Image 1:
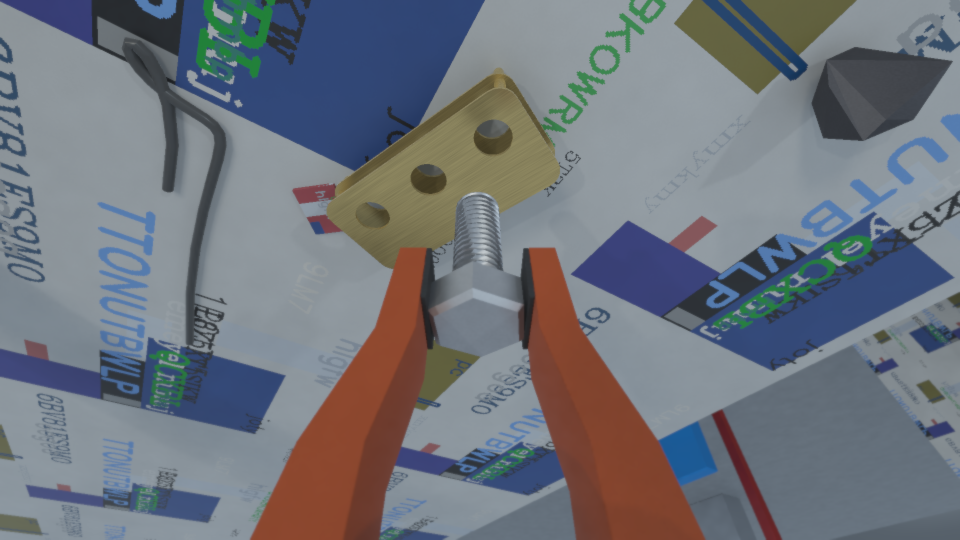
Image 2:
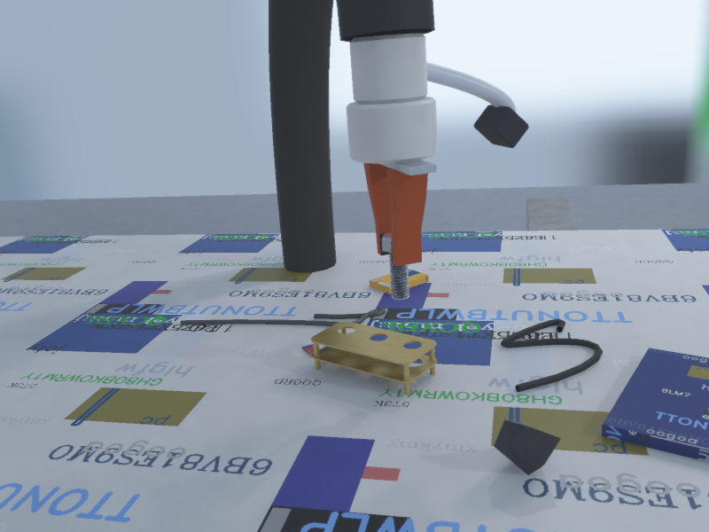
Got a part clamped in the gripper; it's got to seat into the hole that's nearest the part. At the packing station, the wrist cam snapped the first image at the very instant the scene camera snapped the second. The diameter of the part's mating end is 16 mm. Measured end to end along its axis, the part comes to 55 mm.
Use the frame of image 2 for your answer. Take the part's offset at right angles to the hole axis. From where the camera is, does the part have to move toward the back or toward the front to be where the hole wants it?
front
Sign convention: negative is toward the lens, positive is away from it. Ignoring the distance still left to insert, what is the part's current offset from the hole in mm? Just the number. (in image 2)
4
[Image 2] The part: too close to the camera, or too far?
Too far
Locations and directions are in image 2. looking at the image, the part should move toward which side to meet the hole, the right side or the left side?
the right side
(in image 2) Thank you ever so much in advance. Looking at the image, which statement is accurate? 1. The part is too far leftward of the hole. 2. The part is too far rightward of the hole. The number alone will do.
1
